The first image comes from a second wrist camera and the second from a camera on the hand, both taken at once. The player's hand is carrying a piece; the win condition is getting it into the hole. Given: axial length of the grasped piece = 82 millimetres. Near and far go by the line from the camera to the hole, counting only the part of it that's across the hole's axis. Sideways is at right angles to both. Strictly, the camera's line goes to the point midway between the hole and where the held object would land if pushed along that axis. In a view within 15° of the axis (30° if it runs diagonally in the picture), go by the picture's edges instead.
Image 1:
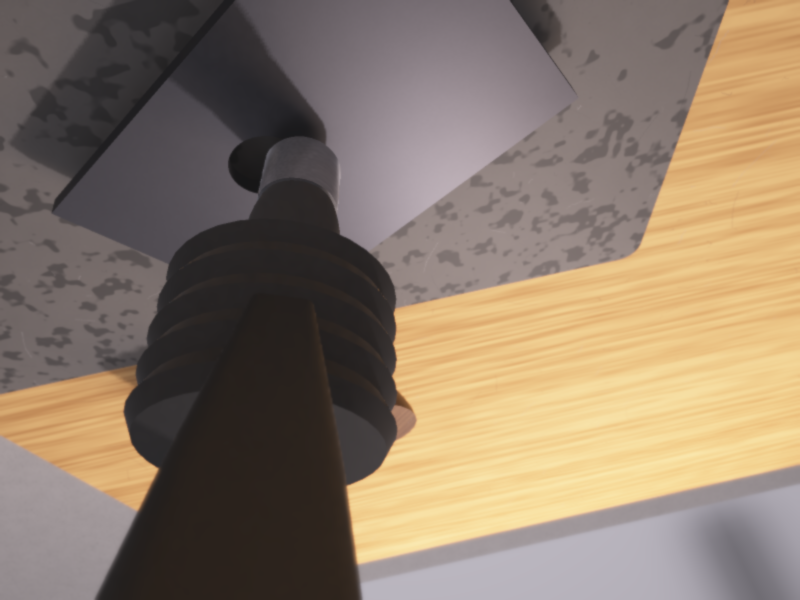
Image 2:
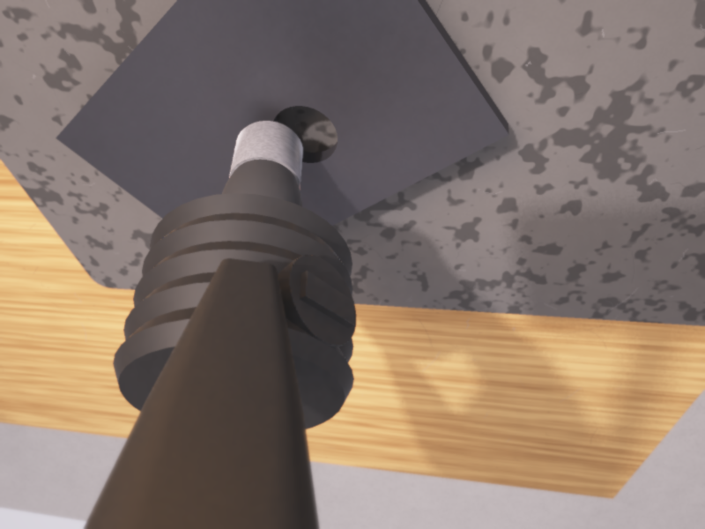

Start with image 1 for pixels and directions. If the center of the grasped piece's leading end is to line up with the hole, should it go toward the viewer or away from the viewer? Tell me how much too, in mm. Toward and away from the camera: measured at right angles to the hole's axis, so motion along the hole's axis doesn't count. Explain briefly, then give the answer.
Image 1: tip at [303, 166], hole at [266, 166]
Image 2: tip at [270, 147], hole at [304, 135]
Let g be the gap along the axis, d the offset away from image 1's camera, and s the offset to the right in image 1
s ≈ 9.9 mm
In image 1 it looks 0.1 mm out along the axis: 0.65 g + 0.76 d - 0.03 s = 0.1
In image 2 it looks 7.2 mm out along the axis: 0.61 g - 0.76 d + 0.23 s = 7.2
Solving: g = 4.2 mm, d = -3.1 mm
=> Away, 3.1 mm

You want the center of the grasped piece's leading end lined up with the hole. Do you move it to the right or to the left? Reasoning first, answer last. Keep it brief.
Tip at [303, 166], hole at [266, 166]
Gap along the axis ≈ 4.3 mm
Pushed straight in, it lands at [302, 155]
Its miss has a component of 36.3 px to the right
Scale that way ≈ 3.68 px/mm
Offset = 36.3 / 3.68 = 9.9 mm
=> Left

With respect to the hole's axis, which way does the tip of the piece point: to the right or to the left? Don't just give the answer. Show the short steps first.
Tip at [303, 166]
30 mm back along its center line: [291, 246]
If it were straight, that would be at [314, 248]
The difference has a component of 22.1 px to the left
At about 4.22 px/mm, that's 22.1 / 4.22 = 5.2 mm
Its rear end leans asin(5.2 / 30) = 10° that way, so its tip points to the right
=> Right
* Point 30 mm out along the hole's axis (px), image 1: [272, 247]
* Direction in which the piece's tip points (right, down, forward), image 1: [-0.01, -0.78, 0.62]
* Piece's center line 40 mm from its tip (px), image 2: [256, 245]
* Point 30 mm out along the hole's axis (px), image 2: [280, 200]
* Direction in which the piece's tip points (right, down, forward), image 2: [-0.01, -0.78, 0.62]
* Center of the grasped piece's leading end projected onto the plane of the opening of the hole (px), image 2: [273, 138]
